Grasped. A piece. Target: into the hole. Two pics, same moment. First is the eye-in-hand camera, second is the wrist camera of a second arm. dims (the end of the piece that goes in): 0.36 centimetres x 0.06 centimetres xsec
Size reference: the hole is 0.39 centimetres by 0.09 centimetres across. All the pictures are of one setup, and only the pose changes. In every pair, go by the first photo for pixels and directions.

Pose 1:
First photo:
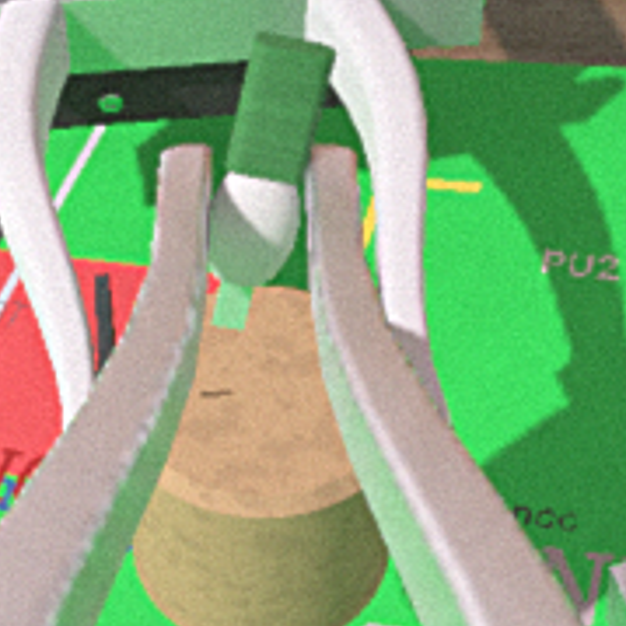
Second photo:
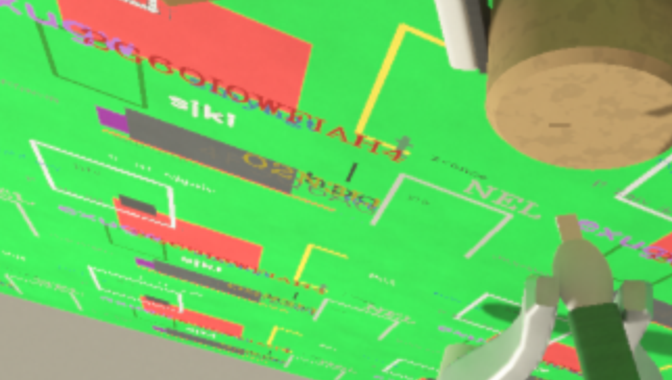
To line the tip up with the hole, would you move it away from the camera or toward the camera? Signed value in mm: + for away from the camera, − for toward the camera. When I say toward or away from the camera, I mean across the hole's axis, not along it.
3
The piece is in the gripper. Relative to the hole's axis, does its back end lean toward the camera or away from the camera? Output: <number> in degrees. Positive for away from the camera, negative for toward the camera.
13
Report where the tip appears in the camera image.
(227, 326)
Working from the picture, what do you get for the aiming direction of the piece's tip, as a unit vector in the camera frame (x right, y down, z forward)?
[-0.21, 0.87, 0.45]
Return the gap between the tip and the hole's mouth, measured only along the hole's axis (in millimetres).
16 mm

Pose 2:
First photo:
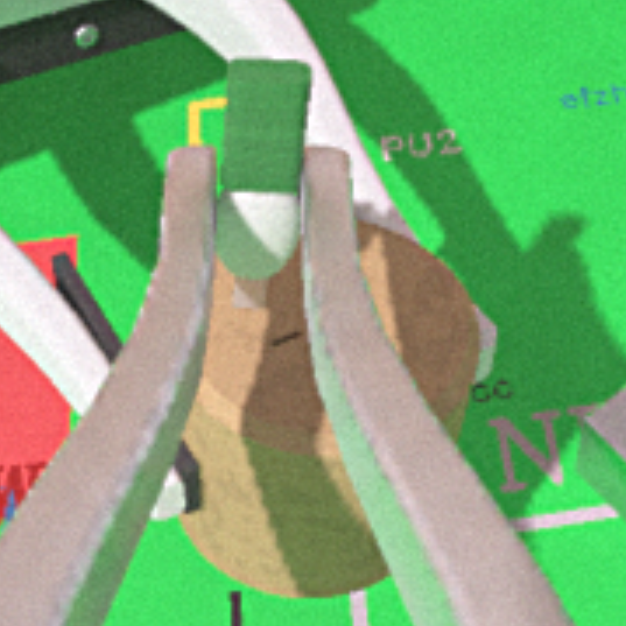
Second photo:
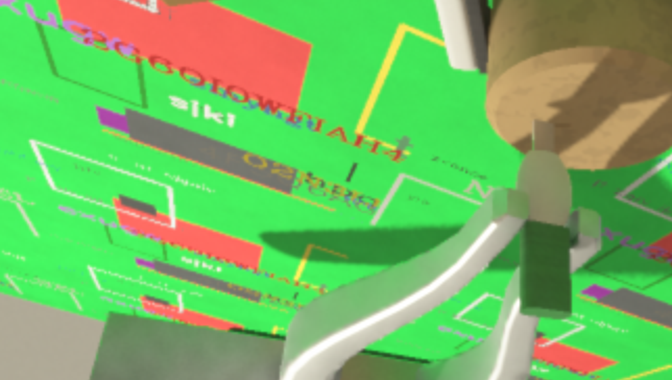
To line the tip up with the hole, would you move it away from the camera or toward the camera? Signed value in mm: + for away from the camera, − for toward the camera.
-2
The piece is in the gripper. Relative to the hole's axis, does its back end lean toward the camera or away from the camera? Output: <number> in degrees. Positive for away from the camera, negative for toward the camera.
1
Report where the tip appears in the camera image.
(248, 306)
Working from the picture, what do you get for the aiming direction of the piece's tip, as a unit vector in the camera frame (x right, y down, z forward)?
[-0.07, 0.74, 0.67]
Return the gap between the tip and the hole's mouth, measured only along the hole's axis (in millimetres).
2 mm

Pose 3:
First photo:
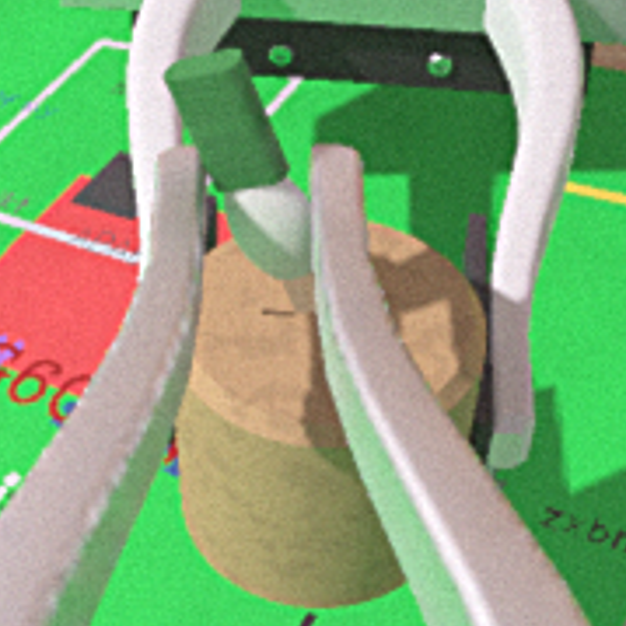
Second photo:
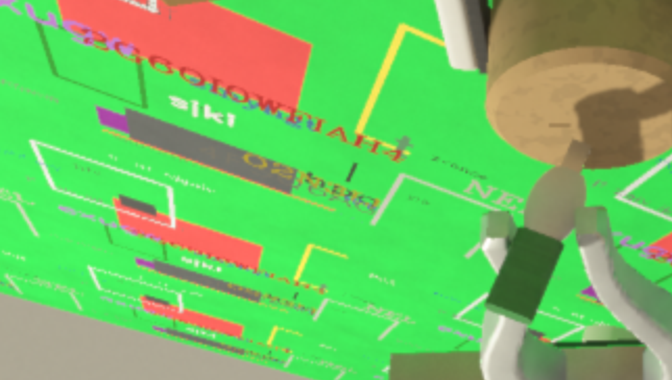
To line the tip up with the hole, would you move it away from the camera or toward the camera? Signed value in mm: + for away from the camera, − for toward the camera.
2
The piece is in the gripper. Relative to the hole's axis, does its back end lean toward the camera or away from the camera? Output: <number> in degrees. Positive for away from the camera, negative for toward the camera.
3
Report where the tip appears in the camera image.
(312, 310)
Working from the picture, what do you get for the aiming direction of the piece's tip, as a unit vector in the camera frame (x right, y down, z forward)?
[0.34, 0.76, 0.55]
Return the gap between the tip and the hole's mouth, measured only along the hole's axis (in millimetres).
3 mm
